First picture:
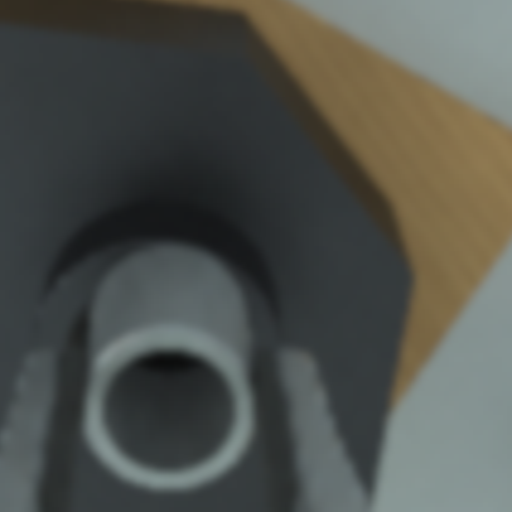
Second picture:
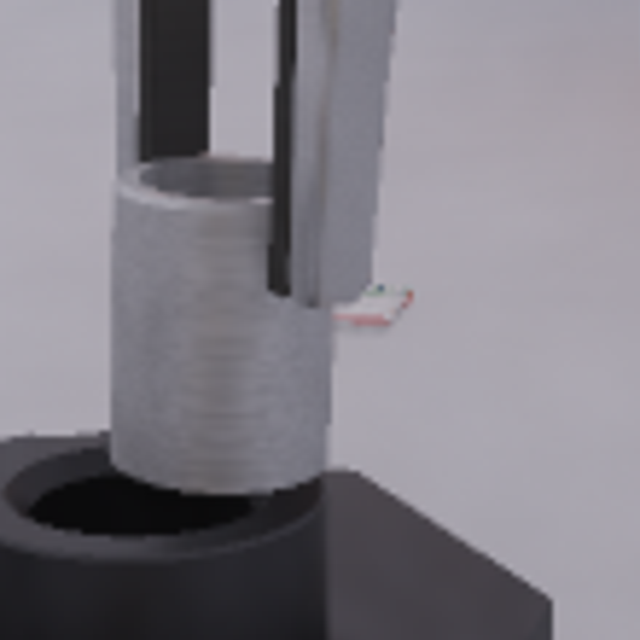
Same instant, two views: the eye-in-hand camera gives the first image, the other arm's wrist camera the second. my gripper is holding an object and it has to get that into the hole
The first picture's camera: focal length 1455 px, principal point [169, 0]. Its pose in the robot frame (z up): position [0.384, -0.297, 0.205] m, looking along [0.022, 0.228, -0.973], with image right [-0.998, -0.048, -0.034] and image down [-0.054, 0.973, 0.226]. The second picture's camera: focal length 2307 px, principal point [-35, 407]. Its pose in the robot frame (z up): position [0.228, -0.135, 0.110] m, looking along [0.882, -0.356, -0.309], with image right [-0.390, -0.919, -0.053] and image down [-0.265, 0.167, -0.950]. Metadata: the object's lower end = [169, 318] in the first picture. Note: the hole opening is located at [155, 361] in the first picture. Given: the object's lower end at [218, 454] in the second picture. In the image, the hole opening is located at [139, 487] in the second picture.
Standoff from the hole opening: 2.0 mm
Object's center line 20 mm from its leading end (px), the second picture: [225, 218]

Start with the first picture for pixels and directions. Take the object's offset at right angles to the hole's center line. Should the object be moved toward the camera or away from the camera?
away from the camera

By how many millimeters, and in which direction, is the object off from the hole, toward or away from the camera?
6.8 mm toward the camera
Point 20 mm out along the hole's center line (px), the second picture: [131, 251]
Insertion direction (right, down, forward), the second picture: [0.05, 0.95, 0.31]
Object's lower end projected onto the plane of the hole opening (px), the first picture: [169, 310]
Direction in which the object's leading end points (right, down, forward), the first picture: [0.00, -0.19, 0.98]

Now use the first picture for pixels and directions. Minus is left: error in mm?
1.1 mm

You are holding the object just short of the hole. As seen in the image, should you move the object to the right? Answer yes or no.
No
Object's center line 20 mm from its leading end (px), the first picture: [169, 396]
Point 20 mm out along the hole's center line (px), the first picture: [147, 449]

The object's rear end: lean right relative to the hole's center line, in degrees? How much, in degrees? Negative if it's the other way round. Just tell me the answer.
2
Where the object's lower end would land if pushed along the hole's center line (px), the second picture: [218, 477]
